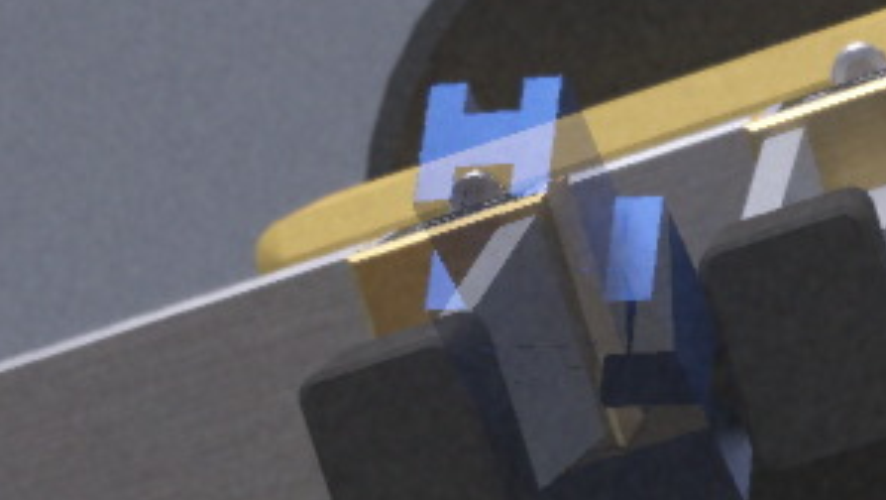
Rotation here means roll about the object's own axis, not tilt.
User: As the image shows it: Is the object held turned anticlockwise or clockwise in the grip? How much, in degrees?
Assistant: 16° clockwise
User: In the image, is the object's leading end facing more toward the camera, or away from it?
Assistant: toward
